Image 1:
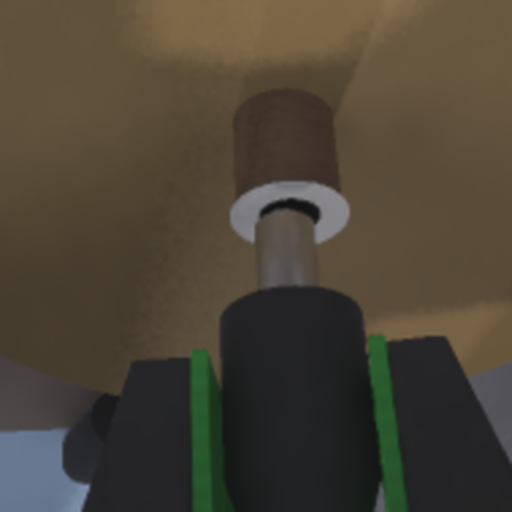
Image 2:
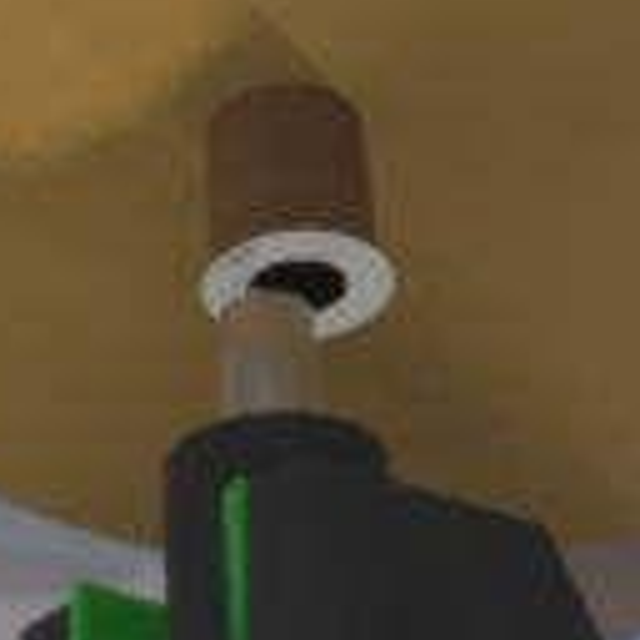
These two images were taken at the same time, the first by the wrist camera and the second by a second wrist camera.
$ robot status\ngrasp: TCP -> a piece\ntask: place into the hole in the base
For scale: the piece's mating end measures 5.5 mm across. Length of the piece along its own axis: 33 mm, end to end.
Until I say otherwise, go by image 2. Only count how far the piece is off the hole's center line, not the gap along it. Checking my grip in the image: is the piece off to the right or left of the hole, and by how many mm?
Left, 2.0 mm
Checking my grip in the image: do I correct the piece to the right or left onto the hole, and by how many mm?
Right, 2.0 mm
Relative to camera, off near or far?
Near
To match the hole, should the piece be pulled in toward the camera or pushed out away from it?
Pushed out
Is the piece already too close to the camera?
Yes
